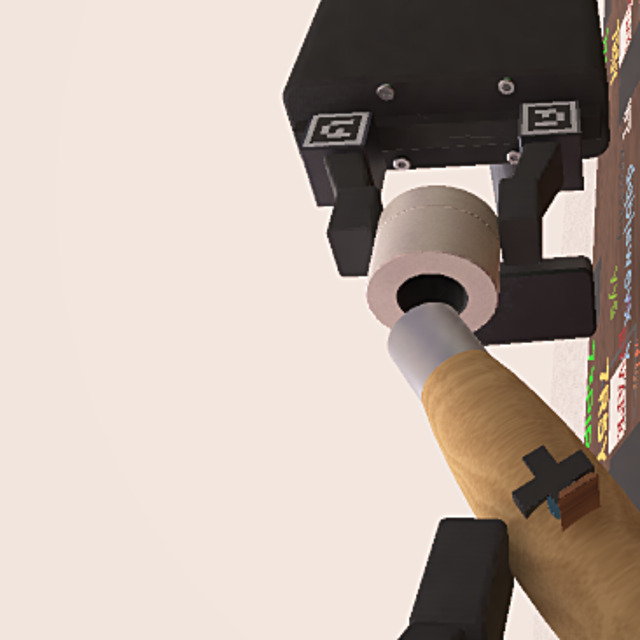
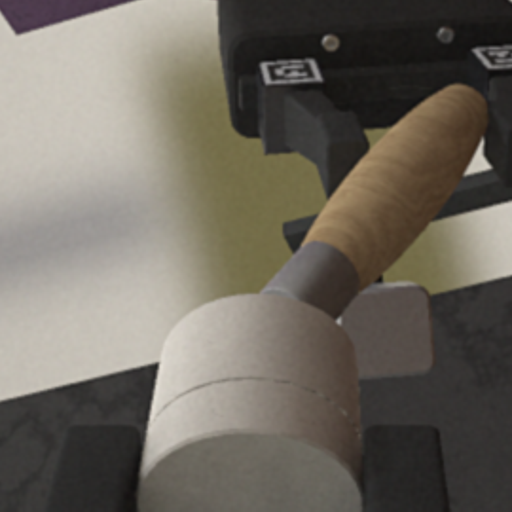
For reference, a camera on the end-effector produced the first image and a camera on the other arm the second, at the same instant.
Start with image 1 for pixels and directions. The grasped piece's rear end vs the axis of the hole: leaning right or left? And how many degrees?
30° right

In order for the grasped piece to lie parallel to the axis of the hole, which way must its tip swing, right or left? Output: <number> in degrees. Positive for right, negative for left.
30

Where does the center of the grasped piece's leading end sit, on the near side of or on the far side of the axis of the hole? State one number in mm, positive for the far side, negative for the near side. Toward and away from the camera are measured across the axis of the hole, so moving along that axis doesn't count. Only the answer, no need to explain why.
-19.5

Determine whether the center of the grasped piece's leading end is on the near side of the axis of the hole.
yes
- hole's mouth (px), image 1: (432, 298)
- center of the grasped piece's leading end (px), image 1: (422, 331)
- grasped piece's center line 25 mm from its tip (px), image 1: (484, 416)
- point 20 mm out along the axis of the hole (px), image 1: (424, 365)
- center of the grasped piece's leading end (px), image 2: (287, 320)
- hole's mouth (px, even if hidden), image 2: (259, 364)
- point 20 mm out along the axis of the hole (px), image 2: (265, 273)
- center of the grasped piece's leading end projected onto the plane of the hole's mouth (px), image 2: (283, 447)
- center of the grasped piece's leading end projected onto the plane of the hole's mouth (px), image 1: (434, 236)
